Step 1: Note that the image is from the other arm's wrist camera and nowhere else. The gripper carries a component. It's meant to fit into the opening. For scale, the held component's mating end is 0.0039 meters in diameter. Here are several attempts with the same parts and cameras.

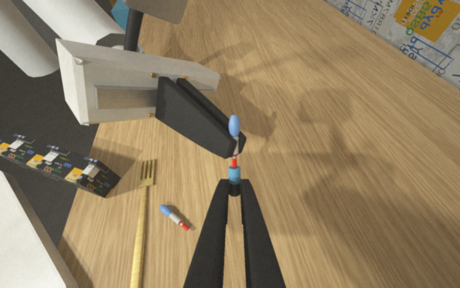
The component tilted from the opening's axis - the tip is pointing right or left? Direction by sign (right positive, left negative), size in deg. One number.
0.0
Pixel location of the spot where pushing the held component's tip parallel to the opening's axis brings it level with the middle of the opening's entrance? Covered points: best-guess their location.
(234, 167)
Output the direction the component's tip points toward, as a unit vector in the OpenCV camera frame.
[0.00, 0.97, 0.26]
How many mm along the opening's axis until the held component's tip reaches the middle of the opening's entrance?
0.3 mm

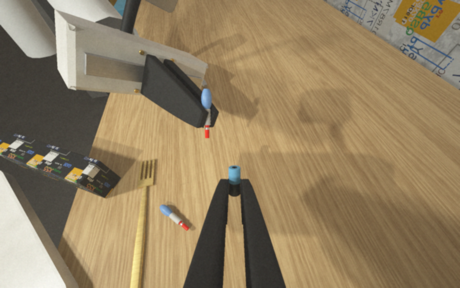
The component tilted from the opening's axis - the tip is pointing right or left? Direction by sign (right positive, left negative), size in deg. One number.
-1.3
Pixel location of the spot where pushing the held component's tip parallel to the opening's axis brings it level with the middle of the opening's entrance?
(208, 159)
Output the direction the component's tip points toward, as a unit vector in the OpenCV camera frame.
[-0.02, 0.97, 0.22]
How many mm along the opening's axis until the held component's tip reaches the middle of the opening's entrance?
19.8 mm

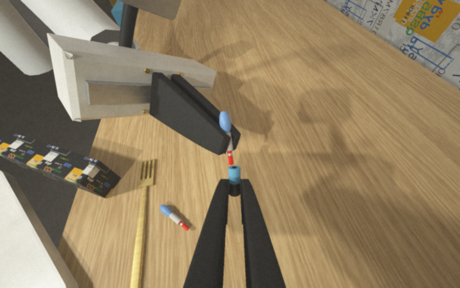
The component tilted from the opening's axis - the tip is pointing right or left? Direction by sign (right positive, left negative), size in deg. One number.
7.6
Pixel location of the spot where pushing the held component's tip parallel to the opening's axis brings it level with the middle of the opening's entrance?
(231, 168)
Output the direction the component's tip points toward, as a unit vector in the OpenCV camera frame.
[0.13, 0.98, 0.16]
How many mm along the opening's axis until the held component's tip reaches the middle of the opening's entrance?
3.5 mm

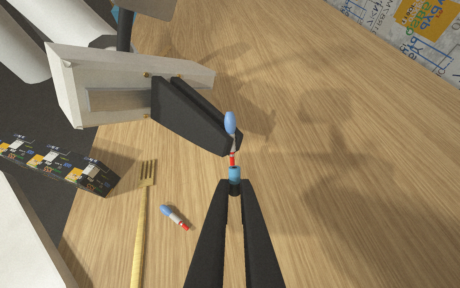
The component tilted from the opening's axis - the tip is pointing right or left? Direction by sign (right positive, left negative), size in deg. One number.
2.6
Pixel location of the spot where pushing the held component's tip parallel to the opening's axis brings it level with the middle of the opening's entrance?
(232, 168)
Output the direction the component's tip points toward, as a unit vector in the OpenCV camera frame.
[0.05, 0.96, 0.27]
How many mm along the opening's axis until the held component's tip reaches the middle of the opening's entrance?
3.1 mm

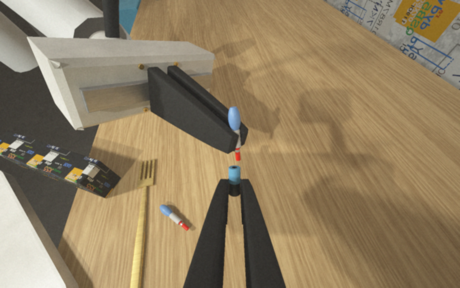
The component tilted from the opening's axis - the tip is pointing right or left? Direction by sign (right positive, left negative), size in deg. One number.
5.2
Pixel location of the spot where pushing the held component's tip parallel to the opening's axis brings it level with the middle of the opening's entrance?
(238, 168)
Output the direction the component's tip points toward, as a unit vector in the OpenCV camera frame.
[0.09, 0.91, 0.40]
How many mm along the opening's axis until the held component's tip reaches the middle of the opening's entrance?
7.2 mm

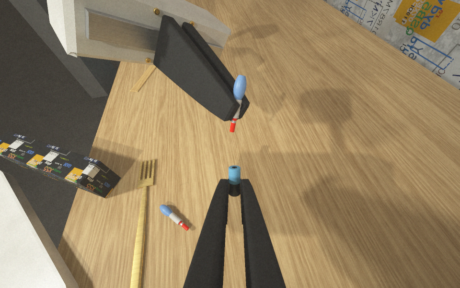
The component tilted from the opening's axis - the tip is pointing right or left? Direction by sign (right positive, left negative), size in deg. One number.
-10.1
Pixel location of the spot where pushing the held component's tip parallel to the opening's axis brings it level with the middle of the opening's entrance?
(232, 166)
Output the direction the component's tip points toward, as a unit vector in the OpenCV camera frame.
[-0.18, 0.90, 0.40]
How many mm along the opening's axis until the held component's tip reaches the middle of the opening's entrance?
28.8 mm

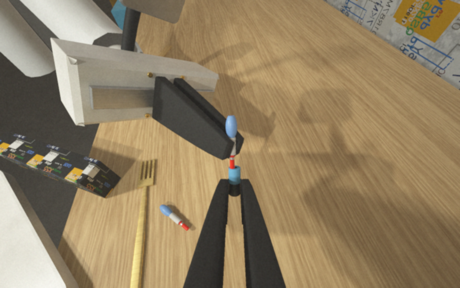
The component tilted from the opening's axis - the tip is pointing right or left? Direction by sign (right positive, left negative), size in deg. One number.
0.8
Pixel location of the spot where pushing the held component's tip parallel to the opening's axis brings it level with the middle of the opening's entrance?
(232, 168)
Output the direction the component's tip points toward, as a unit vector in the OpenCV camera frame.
[0.01, 0.96, 0.27]
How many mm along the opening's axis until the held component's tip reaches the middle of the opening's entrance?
0.2 mm
